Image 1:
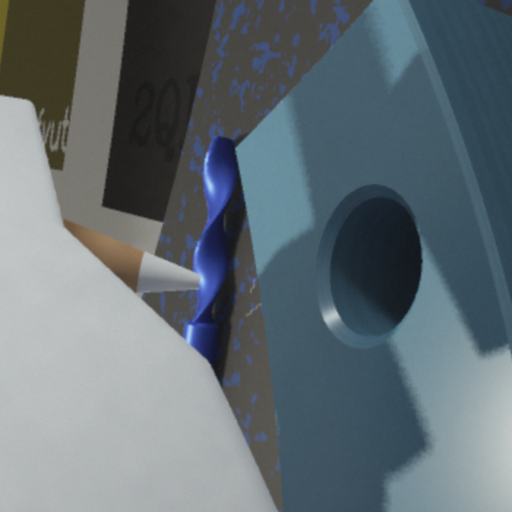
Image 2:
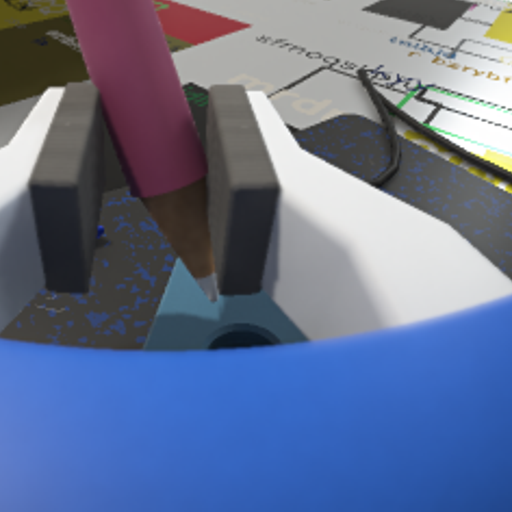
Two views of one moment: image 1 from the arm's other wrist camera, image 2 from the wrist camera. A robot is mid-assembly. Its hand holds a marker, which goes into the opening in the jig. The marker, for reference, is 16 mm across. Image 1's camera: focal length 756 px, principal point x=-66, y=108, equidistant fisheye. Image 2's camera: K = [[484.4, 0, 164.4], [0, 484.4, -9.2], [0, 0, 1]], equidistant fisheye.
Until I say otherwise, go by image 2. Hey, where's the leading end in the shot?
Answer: x=214, y=300
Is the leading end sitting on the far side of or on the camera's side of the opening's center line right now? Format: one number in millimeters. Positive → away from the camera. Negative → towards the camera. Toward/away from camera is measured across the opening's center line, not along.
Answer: 0.5
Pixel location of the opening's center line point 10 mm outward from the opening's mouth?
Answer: x=248, y=330
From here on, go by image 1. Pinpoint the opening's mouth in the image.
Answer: x=365, y=266
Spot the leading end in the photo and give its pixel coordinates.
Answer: x=199, y=282
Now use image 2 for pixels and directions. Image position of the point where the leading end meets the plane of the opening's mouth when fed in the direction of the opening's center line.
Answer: x=207, y=347
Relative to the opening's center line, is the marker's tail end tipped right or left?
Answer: Left
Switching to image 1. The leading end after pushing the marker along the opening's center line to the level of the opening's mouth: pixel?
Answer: x=323, y=290
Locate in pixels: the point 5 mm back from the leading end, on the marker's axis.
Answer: x=156, y=275
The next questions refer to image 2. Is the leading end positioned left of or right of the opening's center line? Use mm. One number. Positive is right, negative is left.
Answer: -8.0
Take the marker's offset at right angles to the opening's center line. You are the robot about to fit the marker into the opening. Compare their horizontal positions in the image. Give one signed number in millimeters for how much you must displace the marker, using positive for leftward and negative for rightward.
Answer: -8.0 mm
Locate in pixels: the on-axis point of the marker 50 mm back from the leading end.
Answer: x=131, y=70
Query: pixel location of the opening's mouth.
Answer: x=243, y=354
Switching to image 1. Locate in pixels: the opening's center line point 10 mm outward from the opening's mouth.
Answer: x=300, y=261
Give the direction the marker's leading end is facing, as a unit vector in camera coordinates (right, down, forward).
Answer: [0.92, 0.13, -0.38]
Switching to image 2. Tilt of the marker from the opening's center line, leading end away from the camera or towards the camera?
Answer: Towards
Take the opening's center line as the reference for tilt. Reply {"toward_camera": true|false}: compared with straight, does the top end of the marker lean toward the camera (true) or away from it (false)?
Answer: {"toward_camera": false}
